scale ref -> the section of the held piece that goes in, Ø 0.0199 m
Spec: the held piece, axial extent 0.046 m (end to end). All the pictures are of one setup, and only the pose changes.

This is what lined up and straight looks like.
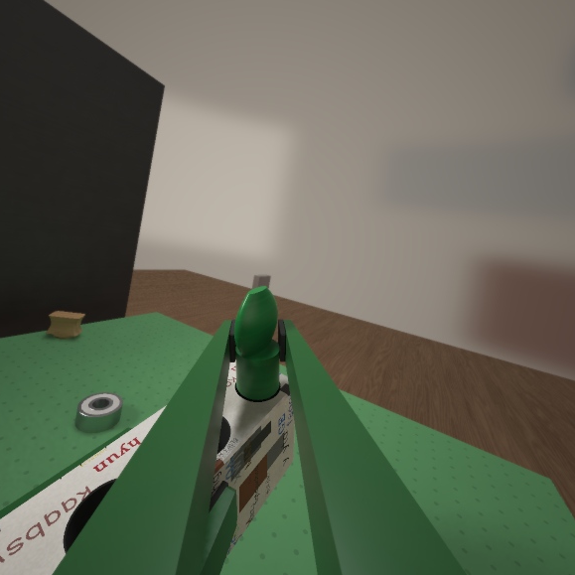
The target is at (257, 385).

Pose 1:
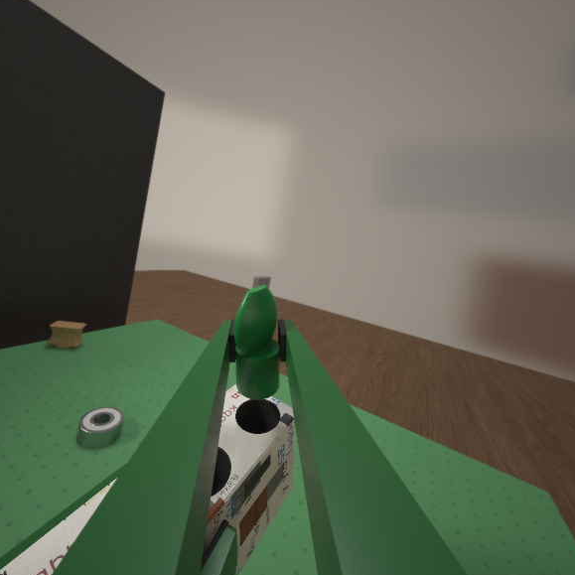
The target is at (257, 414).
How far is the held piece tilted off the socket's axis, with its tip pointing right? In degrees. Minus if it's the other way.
0
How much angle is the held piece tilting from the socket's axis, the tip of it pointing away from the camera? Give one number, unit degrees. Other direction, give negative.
-2
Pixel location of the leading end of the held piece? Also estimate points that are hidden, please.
(257, 385)
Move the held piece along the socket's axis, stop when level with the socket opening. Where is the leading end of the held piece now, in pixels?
(258, 414)
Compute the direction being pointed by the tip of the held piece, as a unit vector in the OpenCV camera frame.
[0.01, 0.99, 0.15]

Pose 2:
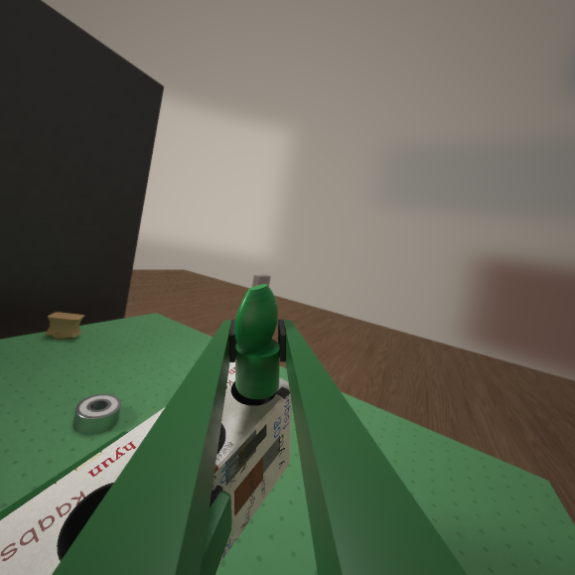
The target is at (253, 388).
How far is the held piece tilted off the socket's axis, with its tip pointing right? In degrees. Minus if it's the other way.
-1
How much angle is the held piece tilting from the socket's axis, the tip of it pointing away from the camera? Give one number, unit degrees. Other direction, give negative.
-4
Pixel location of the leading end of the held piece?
(257, 385)
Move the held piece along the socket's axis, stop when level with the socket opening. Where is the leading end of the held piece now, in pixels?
(257, 390)
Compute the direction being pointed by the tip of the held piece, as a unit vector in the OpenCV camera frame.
[-0.01, 0.99, 0.10]

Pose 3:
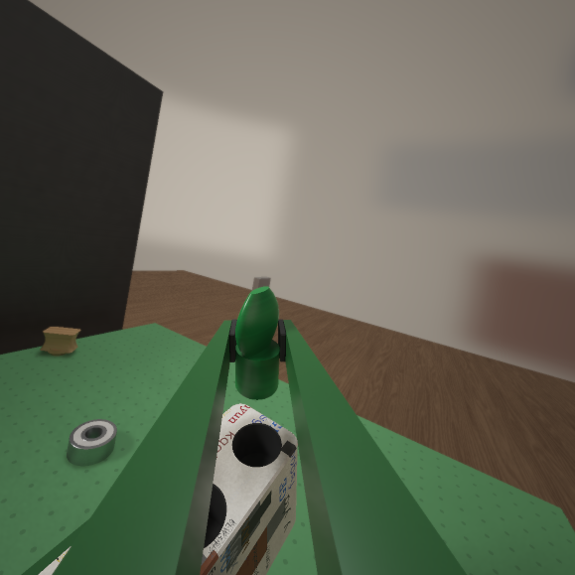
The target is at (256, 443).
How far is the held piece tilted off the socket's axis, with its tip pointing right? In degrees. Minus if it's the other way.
-2
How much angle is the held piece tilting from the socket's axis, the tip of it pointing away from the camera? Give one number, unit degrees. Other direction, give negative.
0
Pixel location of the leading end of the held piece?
(256, 384)
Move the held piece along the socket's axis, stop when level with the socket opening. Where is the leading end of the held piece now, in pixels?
(256, 417)
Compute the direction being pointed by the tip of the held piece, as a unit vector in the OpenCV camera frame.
[-0.03, 0.98, 0.18]

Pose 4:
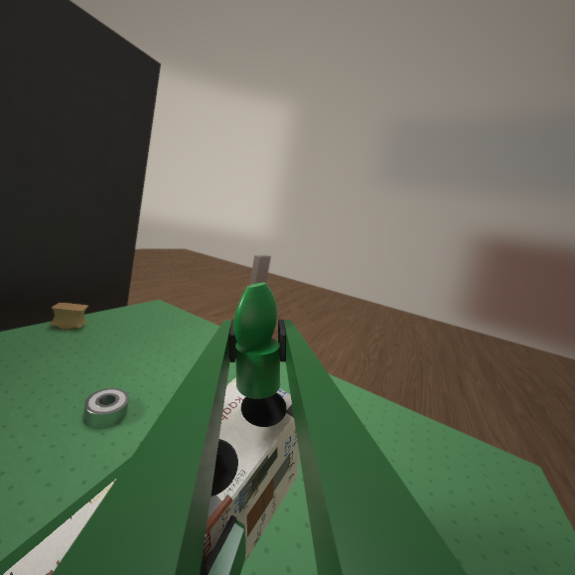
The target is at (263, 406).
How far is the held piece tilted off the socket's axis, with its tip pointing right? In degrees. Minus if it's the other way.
1
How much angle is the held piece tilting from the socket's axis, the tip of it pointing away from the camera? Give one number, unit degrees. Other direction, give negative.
-12
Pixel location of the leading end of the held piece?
(258, 385)
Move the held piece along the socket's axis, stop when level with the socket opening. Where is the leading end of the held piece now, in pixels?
(258, 406)
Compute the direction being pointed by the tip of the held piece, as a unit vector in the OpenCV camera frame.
[0.01, 1.00, 0.05]
